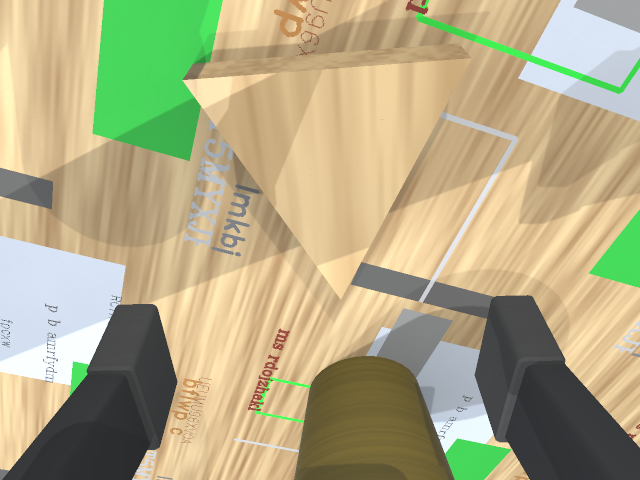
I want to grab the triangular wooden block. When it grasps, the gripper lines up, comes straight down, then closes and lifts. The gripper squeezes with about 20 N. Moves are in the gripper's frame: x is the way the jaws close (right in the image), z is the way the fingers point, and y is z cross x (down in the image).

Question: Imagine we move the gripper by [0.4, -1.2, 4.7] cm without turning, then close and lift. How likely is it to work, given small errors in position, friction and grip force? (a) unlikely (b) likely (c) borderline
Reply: c

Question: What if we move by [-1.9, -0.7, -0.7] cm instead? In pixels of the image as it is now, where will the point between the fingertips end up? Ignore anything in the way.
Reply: [233, 345]

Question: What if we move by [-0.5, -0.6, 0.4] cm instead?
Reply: [300, 310]

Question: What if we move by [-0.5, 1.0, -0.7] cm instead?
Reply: [305, 397]

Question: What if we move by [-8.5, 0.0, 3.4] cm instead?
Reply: [21, 259]

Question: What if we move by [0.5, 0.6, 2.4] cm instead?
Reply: [340, 292]

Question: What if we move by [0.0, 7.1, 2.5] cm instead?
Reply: [327, 433]

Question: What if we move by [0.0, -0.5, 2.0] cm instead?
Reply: [323, 268]
